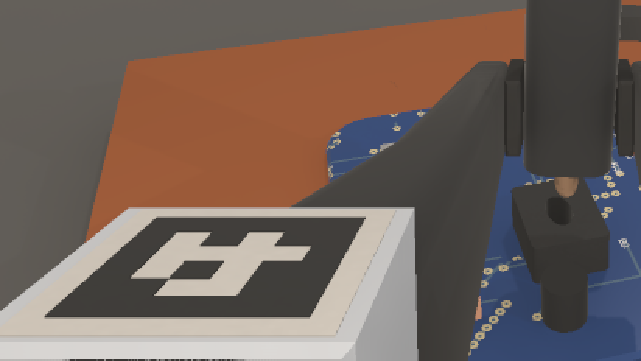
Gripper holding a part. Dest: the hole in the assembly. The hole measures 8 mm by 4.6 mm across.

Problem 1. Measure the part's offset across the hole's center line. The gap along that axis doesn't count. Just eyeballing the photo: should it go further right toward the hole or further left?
It should go further left.
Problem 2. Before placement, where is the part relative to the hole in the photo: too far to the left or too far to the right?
It's too far to the right.
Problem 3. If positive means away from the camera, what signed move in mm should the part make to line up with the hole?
+4.1 mm
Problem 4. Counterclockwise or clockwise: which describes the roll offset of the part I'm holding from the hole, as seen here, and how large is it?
Clockwise, 16°.
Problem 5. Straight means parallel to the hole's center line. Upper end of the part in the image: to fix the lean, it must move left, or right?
left
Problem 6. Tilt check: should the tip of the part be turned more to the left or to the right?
right
